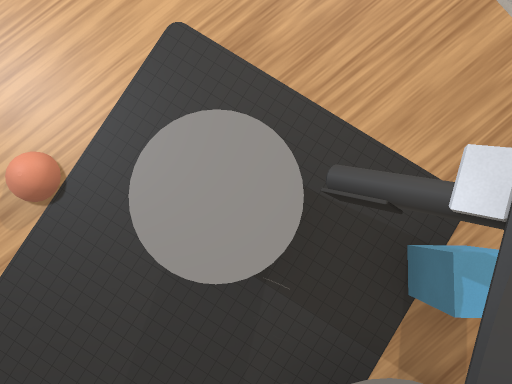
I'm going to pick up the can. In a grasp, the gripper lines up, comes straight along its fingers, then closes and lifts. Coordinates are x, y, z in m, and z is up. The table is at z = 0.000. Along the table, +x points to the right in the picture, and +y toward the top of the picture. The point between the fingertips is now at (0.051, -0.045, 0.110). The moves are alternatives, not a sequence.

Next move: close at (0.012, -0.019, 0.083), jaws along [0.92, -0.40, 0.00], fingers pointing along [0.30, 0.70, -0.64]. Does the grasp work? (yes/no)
yes

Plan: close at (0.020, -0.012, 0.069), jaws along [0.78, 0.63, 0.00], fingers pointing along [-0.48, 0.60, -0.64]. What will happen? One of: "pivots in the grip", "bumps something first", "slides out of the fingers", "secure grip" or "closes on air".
secure grip

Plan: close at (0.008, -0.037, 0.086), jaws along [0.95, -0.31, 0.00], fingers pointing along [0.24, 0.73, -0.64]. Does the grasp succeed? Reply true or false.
false

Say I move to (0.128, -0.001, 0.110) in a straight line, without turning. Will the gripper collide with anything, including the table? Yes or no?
No

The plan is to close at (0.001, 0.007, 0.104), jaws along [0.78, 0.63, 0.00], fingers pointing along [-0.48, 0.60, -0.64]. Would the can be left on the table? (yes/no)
no

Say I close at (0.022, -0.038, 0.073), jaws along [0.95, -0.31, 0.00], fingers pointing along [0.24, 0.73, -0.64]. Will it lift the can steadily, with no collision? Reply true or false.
false

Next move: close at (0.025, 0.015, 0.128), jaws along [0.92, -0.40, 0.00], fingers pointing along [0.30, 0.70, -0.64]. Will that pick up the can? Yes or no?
No

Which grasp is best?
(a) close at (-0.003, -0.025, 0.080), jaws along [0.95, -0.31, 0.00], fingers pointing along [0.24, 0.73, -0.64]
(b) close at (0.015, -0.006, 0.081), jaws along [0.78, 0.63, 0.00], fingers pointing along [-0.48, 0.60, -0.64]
(b)
